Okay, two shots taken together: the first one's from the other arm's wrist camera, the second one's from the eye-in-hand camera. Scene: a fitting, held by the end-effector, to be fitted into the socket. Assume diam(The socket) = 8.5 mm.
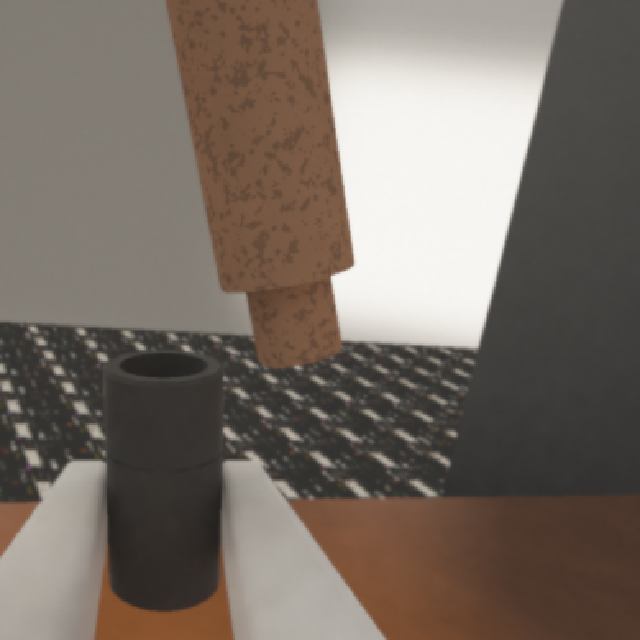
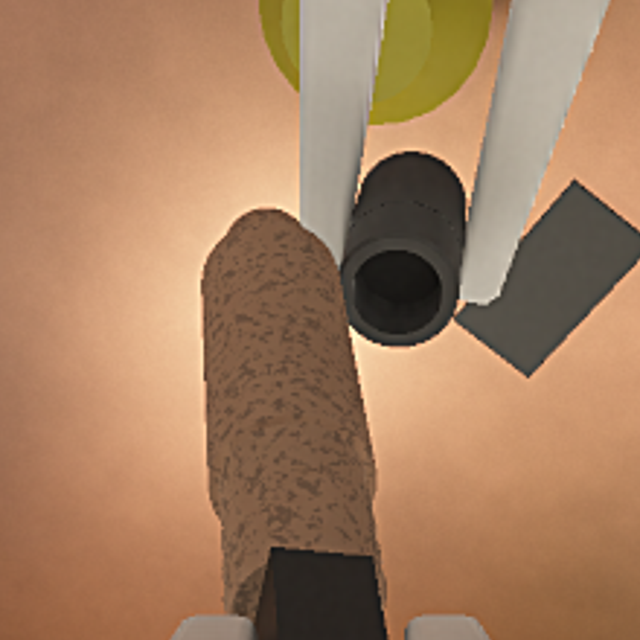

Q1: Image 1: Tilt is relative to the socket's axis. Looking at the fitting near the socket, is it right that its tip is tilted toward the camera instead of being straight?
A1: Yes

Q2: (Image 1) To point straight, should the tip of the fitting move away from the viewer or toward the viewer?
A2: away

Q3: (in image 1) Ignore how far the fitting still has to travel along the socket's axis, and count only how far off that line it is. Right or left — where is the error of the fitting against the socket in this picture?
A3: Right

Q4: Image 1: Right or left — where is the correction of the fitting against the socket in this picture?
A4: Left

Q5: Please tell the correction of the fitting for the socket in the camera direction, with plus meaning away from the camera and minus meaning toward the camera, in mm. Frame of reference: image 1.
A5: +2.1 mm

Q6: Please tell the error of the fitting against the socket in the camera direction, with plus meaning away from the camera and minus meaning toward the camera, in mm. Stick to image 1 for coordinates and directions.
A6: -2.1 mm

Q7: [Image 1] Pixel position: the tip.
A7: [300, 355]

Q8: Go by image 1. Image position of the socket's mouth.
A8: [163, 364]

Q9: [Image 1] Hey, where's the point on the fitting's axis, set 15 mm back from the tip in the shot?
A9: [272, 189]

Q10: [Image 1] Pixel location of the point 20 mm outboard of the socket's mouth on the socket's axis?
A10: [163, 145]

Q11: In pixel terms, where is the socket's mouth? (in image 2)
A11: [396, 293]

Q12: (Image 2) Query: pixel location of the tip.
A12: [266, 244]

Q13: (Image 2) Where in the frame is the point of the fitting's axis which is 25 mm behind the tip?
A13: [282, 393]

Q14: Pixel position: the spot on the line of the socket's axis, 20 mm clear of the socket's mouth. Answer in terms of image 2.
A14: [380, 391]

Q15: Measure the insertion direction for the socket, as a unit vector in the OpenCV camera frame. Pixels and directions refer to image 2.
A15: [0.10, -0.53, 0.84]

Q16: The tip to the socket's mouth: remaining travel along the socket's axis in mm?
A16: 1.8 mm

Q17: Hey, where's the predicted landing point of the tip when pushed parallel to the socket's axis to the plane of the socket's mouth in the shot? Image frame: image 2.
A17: [268, 237]

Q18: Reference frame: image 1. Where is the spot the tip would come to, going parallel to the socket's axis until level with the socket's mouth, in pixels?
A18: [299, 374]

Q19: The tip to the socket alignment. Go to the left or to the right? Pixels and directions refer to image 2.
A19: right

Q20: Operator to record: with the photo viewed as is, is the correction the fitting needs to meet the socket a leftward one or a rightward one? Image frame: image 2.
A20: Rightward

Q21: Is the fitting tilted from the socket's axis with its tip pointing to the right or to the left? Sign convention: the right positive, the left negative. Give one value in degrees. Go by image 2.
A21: -12

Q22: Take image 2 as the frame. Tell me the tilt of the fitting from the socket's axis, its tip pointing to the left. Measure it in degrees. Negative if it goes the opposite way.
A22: 12
